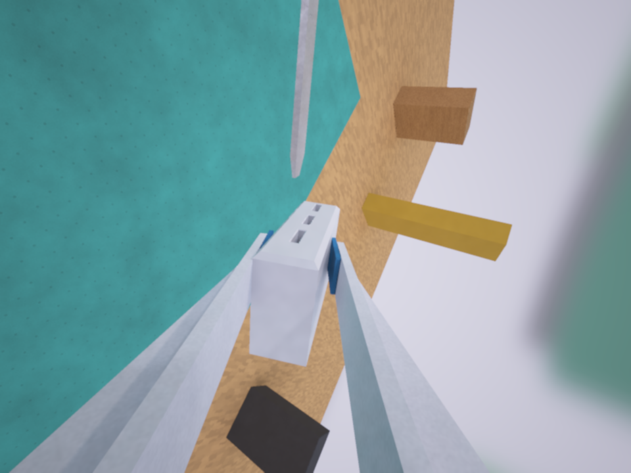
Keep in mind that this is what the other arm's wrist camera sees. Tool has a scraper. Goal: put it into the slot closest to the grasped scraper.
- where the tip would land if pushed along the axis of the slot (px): [291, 235]
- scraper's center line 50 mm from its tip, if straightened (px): [309, 10]
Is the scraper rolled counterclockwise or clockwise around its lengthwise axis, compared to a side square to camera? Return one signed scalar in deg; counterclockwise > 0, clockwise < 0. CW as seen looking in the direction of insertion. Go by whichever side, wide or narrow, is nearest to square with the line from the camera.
-13
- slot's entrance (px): [298, 235]
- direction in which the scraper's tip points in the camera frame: [-0.11, 0.92, 0.38]
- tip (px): [295, 176]
